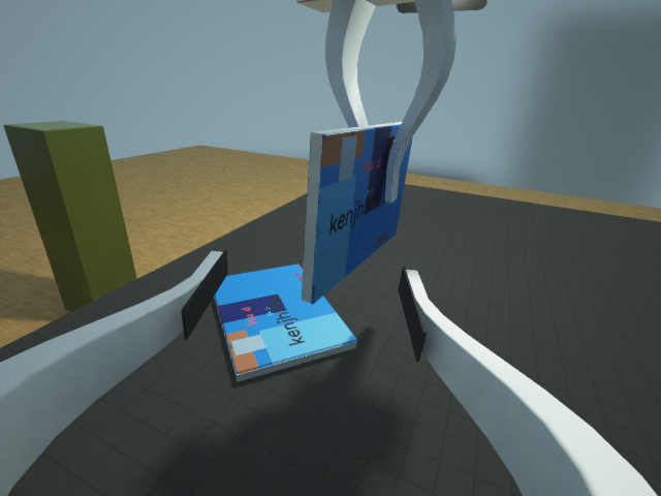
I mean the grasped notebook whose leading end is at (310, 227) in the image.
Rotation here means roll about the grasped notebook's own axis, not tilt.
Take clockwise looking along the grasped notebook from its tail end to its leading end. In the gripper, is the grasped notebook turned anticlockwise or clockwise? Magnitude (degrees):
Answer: anticlockwise, 5 degrees

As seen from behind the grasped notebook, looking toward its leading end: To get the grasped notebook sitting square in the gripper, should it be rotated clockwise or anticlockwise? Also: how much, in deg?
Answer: clockwise, 5 degrees

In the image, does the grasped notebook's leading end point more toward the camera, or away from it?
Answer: toward
